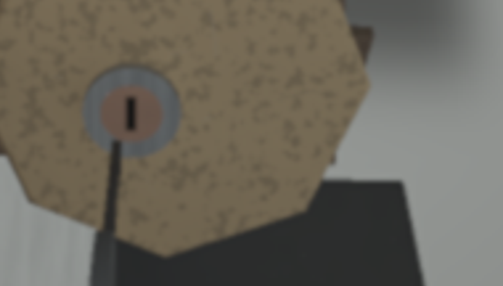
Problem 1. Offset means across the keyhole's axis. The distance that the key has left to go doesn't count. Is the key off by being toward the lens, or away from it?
Toward the lens, 3 mm.

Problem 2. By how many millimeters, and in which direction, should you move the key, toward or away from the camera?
3 mm away from the camera

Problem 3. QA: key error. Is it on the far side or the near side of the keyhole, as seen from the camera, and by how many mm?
Near side, 3 mm

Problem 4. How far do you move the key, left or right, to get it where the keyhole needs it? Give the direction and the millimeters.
2 mm right

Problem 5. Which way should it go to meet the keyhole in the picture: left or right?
Right
